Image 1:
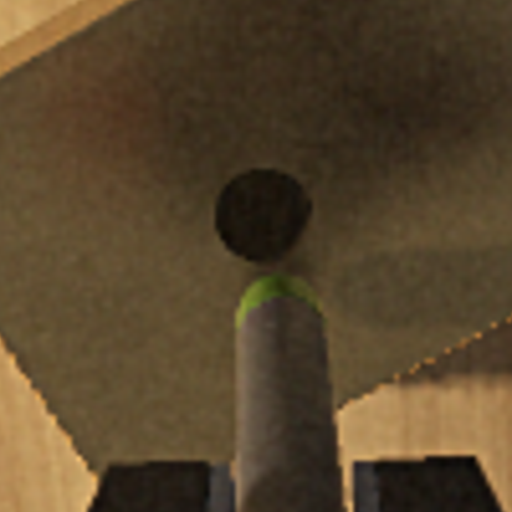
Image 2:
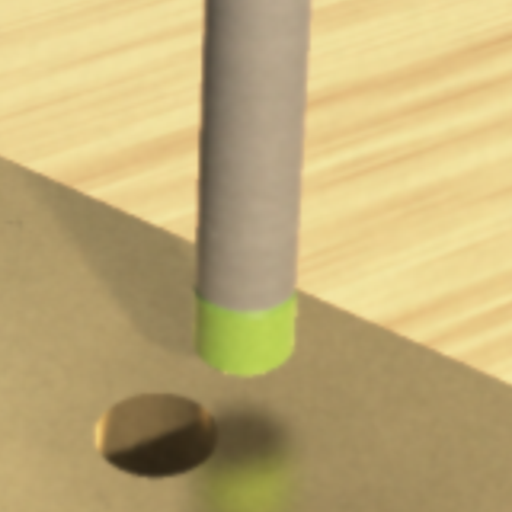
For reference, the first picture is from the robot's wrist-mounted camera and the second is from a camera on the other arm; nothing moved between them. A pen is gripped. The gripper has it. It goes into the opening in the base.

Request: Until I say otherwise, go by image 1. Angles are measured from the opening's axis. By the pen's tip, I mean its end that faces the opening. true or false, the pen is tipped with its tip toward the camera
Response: true

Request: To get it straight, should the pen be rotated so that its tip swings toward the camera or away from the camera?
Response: Away from the camera

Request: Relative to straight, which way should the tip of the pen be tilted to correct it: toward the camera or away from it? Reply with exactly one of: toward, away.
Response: away

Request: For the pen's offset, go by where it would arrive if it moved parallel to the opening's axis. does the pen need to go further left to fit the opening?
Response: yes

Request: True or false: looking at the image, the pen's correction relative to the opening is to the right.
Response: False

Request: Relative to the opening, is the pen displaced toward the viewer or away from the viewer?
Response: Away from the viewer

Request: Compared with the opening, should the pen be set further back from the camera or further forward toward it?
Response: Further forward
